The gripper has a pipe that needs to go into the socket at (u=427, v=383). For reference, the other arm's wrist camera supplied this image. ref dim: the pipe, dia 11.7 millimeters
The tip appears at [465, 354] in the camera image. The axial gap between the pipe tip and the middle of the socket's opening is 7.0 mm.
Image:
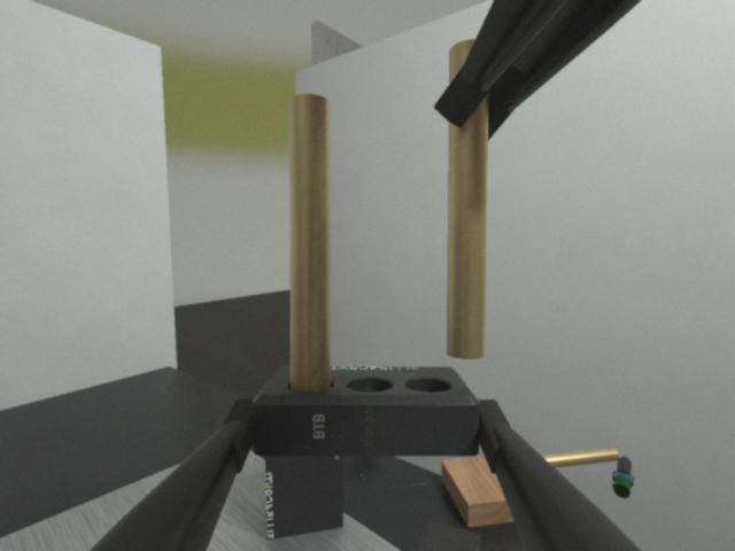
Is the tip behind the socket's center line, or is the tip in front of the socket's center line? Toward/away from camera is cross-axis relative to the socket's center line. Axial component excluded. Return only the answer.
Behind
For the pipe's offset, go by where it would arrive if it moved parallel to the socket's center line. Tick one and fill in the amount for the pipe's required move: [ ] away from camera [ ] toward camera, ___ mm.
Toward camera, 9.3 mm
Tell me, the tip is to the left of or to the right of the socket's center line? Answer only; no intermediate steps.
Right
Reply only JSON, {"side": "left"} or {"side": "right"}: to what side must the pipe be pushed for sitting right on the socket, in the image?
{"side": "left"}
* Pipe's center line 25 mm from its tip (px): [466, 274]
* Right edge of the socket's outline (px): [451, 385]
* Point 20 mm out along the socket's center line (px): [428, 316]
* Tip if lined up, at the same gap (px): [428, 360]
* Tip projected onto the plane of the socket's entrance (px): [465, 376]
